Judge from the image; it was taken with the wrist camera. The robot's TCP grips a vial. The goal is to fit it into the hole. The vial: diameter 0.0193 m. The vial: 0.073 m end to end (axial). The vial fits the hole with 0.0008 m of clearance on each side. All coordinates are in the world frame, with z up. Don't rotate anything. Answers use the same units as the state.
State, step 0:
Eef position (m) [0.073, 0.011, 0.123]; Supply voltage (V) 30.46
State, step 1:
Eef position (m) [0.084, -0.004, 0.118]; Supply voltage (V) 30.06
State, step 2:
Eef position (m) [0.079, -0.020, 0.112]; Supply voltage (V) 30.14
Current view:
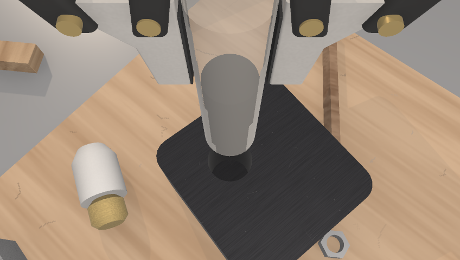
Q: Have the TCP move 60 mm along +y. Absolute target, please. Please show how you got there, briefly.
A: Now at [0.079, -0.020, 0.112]
Move by [0.000, 0.060, 0.000]
x: 0.079 + 0.000 = 0.079
y: -0.020 + 0.060 = 0.040
z: 0.112 + 0.000 = 0.112
Answer: [0.079, 0.040, 0.112]
